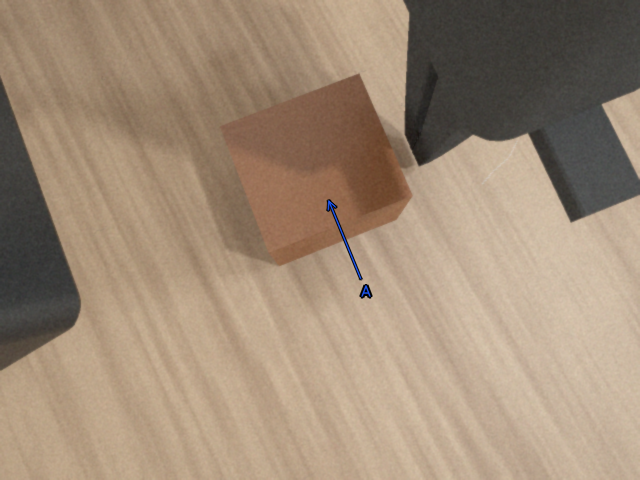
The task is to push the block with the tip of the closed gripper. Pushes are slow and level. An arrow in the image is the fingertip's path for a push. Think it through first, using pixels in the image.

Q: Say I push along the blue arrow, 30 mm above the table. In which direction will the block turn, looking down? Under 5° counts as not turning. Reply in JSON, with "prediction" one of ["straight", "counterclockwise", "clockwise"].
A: Center of mass: (316, 177)
Path: (360, 278) to (328, 201)
The line of the push goes through the center of mass.
That leaves almost no lever to turn it.
Answer: {"prediction": "straight"}
